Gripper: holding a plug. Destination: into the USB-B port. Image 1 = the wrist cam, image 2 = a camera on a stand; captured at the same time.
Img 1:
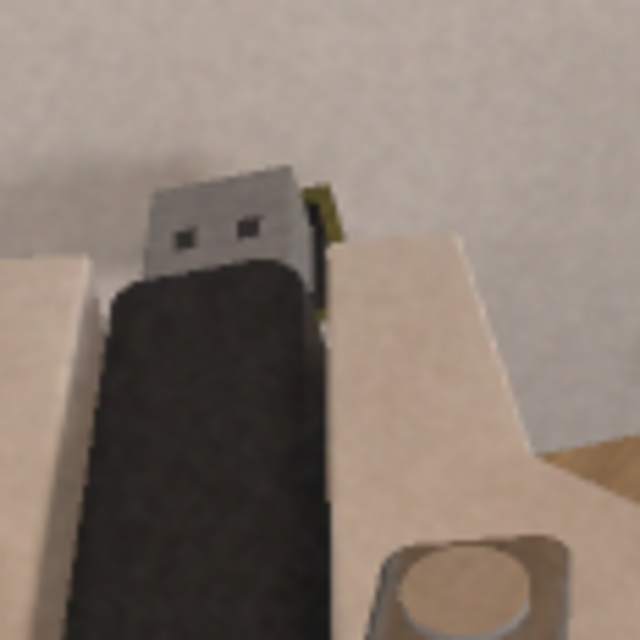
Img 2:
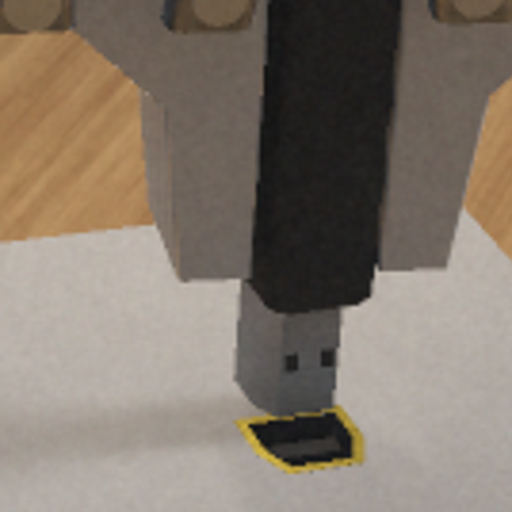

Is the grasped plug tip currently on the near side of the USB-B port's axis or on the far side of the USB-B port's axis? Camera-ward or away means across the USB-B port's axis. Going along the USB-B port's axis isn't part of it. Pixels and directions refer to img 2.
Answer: far side
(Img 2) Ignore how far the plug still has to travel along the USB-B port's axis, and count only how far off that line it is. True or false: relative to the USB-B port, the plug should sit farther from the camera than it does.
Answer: False
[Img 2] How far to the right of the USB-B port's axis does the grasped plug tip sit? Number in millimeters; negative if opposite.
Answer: -2
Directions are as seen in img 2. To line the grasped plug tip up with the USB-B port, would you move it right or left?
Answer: right
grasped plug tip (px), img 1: (238, 227)
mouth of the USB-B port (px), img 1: (261, 266)
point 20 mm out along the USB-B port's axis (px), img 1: (251, 495)
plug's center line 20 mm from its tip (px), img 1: (225, 460)
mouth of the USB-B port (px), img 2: (306, 440)
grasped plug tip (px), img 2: (289, 395)
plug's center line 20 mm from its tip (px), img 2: (305, 196)
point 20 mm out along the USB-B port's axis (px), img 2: (323, 242)
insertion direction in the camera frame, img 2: [-0.06, 0.80, 0.60]
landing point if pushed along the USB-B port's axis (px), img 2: (287, 415)
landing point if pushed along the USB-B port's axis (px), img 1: (240, 206)
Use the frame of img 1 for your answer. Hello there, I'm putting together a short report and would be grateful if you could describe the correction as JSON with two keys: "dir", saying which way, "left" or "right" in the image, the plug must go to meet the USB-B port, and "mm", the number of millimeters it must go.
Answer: {"dir": "right", "mm": 1}
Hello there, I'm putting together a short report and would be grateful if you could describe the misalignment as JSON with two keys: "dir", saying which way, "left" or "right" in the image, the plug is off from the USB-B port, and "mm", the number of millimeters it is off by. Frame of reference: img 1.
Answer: {"dir": "left", "mm": 1}
